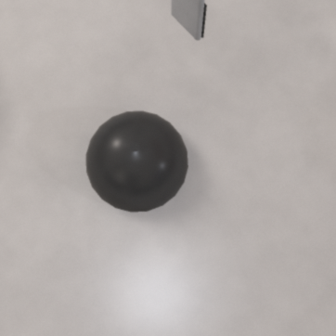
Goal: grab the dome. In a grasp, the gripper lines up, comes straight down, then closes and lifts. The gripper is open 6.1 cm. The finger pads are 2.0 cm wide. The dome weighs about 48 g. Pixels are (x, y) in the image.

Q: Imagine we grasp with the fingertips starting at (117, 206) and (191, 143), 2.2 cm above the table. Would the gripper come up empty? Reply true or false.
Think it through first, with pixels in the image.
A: Way in: clear.
The fingers overlap it by 1.1 cm from their tips.
They meet a corner or a slope.
That's too steep for friction to hold.
Answer: true
